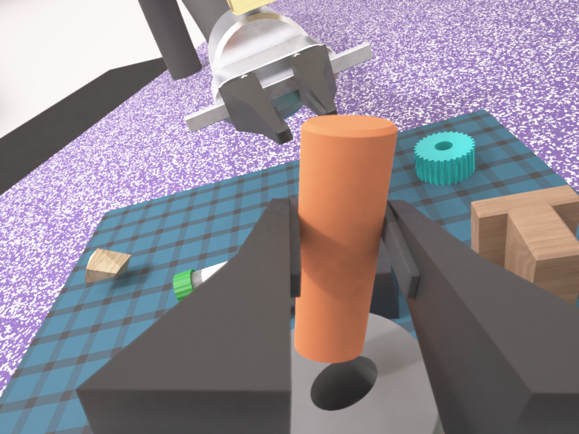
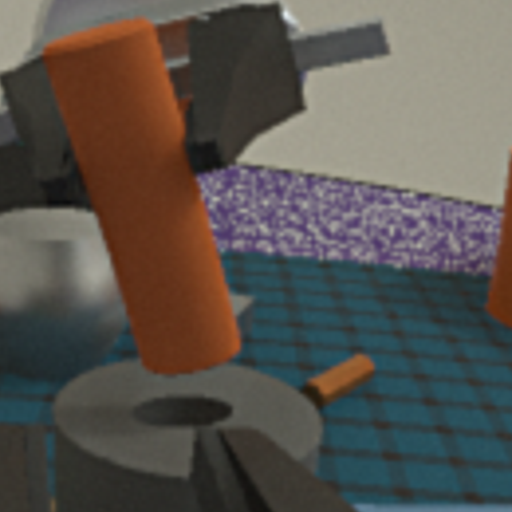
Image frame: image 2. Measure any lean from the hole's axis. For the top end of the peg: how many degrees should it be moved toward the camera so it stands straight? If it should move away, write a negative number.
-7°

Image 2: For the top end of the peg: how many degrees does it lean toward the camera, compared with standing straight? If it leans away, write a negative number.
+7°

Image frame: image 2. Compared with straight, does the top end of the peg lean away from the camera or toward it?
toward

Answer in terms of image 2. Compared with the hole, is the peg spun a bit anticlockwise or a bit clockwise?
clockwise

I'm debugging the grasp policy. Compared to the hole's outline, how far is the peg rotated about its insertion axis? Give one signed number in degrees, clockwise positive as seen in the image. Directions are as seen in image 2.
23°

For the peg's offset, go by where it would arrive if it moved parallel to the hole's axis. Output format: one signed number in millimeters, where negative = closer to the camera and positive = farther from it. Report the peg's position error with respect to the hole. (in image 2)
-4.0

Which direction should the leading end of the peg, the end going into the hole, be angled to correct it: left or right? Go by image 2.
left

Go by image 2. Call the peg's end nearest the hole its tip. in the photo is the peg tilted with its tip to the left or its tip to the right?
right

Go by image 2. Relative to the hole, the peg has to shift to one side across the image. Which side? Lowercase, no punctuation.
left

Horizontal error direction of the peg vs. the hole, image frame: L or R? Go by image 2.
R
